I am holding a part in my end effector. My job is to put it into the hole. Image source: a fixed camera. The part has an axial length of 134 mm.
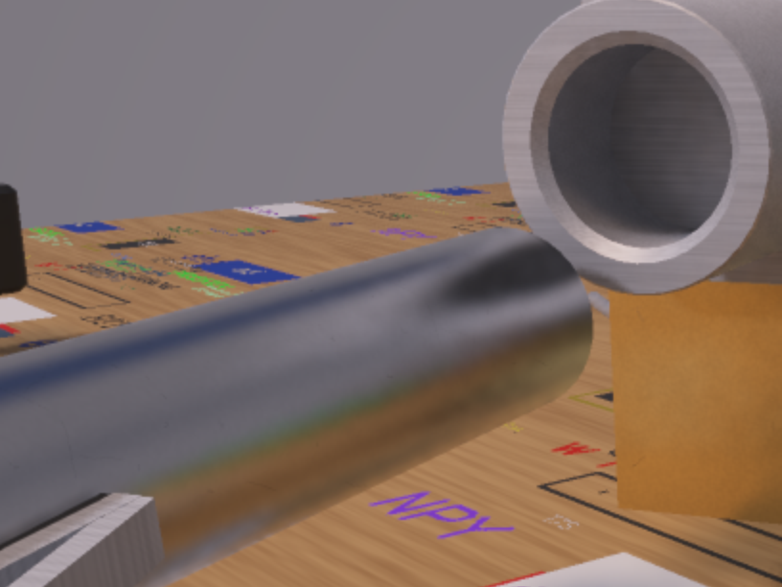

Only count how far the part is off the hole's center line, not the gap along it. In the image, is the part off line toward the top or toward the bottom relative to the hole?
Toward the bottom
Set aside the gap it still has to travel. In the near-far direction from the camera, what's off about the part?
It's too far from the camera.
